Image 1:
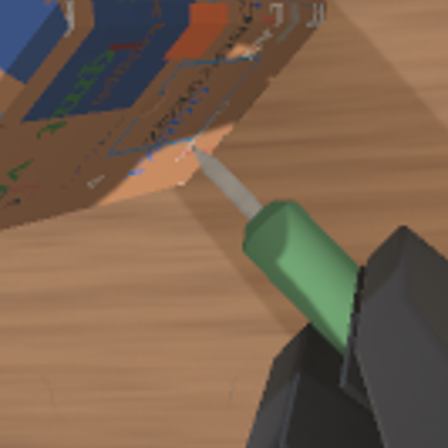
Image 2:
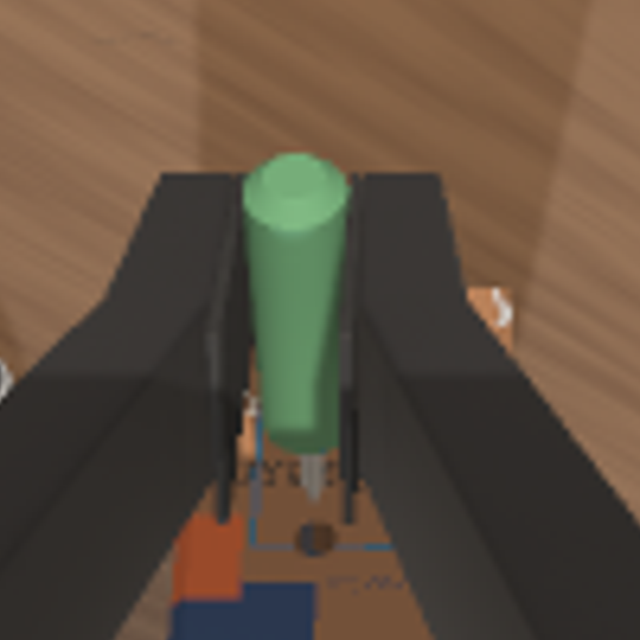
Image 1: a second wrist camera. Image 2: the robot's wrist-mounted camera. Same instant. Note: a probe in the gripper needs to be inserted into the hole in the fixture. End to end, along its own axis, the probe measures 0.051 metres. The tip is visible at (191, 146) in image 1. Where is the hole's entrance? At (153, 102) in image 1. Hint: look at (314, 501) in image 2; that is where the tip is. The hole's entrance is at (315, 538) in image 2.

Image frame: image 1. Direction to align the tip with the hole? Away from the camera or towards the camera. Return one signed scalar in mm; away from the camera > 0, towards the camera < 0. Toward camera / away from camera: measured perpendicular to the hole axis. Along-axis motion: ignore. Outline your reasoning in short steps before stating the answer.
Image 1: tip at (191, 146), hole at (153, 102)
Image 2: tip at (314, 501), hole at (315, 538)
Let g be the gap along the axis, d the offset away from image 1's camera, and s the offset to the right in image 1
s ≈ -0.3 mm
In image 1 it looks 7.4 mm out along the axis: 0.96 g + 0.29 d = 7.4
In image 2 it looks 4.1 mm out along the axis: 0.57 g + 0.73 d + 0.38 s = 4.1
Solving: g = 7.8 mm, d = -0.3 mm
Final answer: 0.3
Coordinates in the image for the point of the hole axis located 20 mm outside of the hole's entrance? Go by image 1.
(256, 210)
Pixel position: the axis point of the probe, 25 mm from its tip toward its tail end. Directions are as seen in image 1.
(321, 280)
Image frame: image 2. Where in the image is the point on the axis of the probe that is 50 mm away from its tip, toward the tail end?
(294, 184)
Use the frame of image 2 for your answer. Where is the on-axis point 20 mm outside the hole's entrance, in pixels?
(308, 431)
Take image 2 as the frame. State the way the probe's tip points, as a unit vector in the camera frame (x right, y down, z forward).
[0.01, 0.65, 0.76]
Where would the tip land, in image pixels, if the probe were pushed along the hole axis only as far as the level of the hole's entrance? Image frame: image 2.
(316, 540)
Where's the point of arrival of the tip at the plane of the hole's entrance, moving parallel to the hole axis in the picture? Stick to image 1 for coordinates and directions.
(151, 104)
